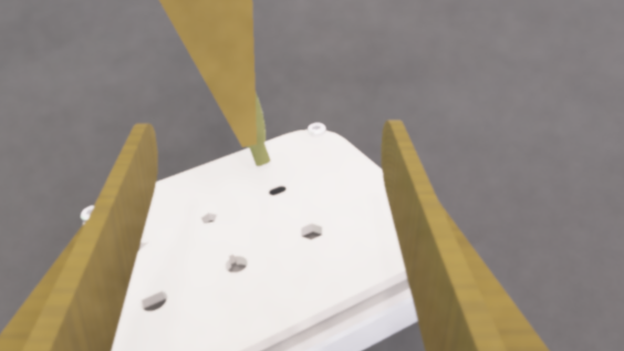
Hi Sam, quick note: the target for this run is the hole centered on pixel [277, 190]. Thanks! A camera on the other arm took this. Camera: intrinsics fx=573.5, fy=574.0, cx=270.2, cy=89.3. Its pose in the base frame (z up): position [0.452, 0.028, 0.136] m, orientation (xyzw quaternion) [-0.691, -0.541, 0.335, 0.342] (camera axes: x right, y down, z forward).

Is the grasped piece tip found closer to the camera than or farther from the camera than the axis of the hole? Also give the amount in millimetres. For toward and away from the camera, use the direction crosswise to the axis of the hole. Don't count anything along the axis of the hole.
11.7 mm farther
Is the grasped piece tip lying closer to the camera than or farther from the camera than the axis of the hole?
farther
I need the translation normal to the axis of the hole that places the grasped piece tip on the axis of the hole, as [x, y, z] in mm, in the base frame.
[11.8, 1.9, 1.3]
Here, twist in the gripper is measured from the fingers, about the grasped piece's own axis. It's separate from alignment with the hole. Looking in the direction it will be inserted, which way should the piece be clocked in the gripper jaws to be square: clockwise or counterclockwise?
Clockwise
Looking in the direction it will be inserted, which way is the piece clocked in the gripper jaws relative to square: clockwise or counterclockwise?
Counterclockwise
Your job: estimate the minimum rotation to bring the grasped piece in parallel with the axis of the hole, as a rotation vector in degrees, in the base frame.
[-9, 10, -1]
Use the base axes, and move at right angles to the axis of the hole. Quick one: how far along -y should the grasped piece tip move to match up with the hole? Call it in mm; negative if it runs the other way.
-1.9
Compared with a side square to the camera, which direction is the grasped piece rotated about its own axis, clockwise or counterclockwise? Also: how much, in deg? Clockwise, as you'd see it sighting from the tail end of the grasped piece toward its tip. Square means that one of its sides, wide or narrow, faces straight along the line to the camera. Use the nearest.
3° counterclockwise
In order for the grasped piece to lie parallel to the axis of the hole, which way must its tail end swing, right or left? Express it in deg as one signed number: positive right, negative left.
9
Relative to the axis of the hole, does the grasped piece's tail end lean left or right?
left
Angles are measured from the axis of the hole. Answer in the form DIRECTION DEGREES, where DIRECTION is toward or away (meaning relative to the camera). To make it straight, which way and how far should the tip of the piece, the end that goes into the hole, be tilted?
away 10
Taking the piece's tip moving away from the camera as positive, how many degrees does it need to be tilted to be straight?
10°
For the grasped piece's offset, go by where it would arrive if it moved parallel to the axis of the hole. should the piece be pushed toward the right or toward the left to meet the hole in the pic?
toward the right
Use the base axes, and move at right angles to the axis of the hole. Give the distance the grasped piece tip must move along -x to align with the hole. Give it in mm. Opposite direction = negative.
-11.8
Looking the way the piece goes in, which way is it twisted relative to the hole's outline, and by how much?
Clockwise, 11°
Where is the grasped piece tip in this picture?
(263, 163)
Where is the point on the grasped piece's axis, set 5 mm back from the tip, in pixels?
(258, 149)
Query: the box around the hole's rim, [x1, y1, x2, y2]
[268, 185, 286, 195]
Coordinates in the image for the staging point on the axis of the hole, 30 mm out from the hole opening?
(263, 106)
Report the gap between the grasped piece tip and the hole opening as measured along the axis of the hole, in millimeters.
3.0
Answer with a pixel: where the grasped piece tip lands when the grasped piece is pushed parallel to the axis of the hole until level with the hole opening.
(264, 170)
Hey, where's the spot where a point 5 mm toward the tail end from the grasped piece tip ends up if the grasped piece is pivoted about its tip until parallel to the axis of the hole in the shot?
(261, 150)
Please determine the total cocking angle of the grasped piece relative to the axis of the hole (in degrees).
13
